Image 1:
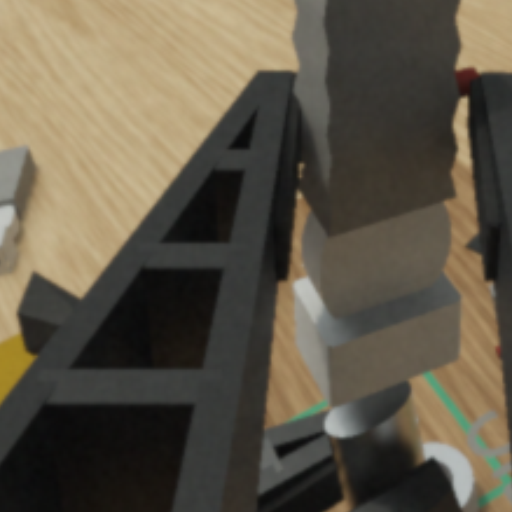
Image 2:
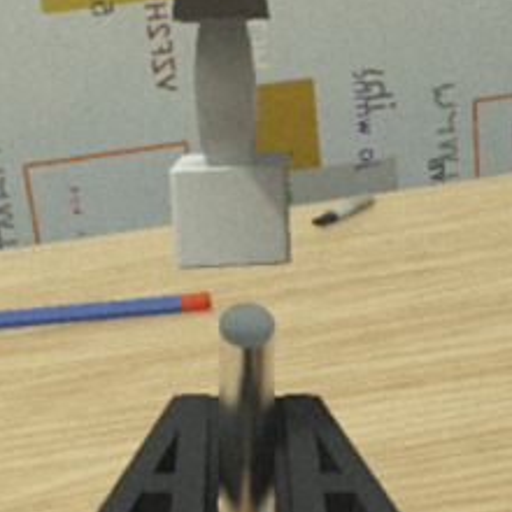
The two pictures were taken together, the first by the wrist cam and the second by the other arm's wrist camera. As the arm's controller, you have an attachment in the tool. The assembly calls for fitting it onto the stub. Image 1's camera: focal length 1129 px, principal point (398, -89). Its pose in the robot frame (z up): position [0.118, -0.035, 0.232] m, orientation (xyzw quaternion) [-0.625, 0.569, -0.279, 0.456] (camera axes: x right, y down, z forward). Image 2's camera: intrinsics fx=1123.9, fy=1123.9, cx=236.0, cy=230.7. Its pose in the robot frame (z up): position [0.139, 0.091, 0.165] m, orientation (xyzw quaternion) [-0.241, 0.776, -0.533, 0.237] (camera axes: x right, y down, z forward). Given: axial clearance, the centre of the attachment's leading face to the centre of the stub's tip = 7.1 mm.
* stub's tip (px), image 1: (368, 406)
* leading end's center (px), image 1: (377, 351)
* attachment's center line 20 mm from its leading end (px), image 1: (377, 222)
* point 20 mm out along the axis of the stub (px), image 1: (344, 300)
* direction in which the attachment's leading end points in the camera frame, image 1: [0.00, 0.91, 0.41]
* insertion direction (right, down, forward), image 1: [0.13, 0.84, 0.52]
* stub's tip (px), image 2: (247, 324)
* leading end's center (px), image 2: (236, 251)
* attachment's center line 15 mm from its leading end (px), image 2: (228, 110)
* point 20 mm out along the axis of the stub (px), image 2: (247, 141)
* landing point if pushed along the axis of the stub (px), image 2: (236, 313)
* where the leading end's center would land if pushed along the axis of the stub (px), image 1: (385, 387)
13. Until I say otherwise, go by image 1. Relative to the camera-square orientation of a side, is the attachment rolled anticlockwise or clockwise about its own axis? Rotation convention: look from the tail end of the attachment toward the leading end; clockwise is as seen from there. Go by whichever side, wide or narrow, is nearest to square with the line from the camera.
anticlockwise
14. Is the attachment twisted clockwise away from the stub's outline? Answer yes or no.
Yes
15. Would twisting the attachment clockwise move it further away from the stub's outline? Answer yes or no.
Yes
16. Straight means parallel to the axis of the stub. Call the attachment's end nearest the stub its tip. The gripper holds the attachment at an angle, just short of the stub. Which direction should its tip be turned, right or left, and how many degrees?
Right, 9 degrees
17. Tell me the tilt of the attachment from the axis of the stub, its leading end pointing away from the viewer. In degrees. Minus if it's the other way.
-6
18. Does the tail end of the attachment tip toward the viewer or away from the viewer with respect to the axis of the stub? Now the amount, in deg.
6° away
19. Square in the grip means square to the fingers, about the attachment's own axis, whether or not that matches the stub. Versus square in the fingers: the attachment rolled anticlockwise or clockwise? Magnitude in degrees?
25° anticlockwise
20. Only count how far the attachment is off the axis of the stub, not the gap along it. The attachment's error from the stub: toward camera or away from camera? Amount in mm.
Away from camera, 2 mm.
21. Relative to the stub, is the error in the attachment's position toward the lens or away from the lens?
Away from the lens
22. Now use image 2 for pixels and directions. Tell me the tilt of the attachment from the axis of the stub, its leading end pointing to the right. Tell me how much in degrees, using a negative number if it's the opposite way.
+3
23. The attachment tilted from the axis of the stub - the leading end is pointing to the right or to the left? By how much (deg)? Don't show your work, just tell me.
3° right
